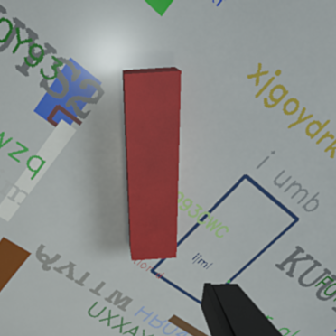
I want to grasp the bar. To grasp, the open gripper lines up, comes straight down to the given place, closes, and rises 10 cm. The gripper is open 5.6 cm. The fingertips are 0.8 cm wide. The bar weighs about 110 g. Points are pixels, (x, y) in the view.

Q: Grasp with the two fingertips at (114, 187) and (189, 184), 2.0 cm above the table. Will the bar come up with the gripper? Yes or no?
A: Yes
